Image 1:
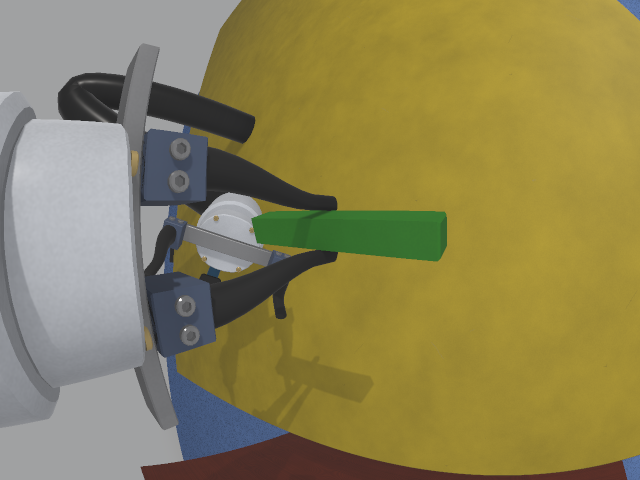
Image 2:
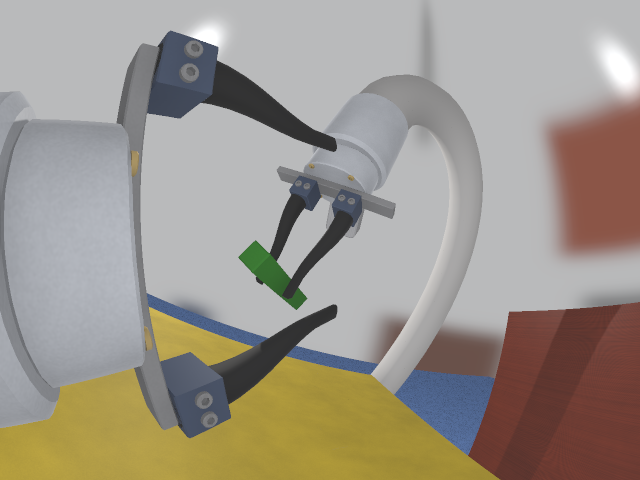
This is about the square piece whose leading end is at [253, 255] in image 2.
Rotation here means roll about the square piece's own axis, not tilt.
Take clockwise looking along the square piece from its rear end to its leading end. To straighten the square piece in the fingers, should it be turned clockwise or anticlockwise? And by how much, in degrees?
15 degrees clockwise
